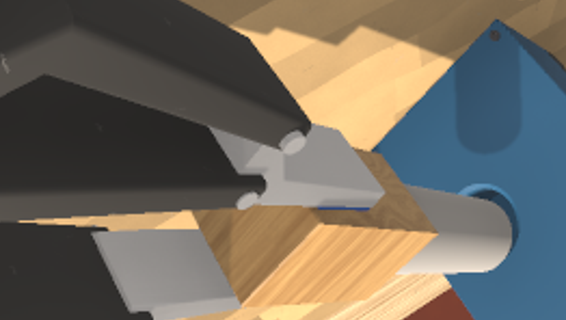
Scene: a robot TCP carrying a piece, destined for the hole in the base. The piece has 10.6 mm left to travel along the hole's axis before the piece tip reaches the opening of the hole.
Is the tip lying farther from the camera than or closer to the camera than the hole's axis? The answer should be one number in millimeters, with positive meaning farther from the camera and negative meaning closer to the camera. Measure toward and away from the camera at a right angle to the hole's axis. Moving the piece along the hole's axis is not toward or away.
-3.2

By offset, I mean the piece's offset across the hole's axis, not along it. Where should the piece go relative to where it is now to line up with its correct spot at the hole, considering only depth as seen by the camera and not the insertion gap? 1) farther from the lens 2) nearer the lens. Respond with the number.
1

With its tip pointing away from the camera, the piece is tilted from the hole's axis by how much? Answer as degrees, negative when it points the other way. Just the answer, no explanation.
-0.6
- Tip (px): [478, 235]
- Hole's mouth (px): [481, 224]
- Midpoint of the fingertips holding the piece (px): [307, 218]
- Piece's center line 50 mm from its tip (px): [415, 230]
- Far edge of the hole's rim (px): [449, 226]
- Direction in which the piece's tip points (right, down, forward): [0.62, 0.06, 0.78]
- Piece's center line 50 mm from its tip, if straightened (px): [417, 238]
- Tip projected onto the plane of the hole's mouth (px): [489, 235]
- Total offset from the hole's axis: 5.4 mm
